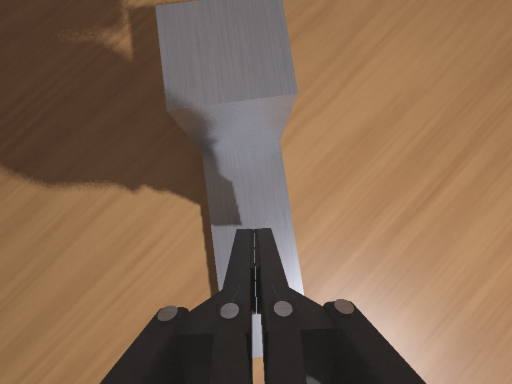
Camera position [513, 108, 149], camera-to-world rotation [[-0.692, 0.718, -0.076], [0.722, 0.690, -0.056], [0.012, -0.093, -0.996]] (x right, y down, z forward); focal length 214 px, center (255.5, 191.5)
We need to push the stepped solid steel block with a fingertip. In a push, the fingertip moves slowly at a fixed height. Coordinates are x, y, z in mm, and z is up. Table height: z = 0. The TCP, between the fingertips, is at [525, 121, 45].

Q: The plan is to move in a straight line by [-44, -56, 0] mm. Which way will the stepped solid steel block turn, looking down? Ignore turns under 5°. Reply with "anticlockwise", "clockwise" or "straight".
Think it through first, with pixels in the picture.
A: The push goes from [254, 248] to [234, 105].
In the picture, it goes mostly up.
The center of mass is at [242, 160]. Projected to the push's height, it's at [241, 151].
The push's line passes through the center of mass.
Pushing up, through the center of mass, slides it with almost no turn.
Answer: straight
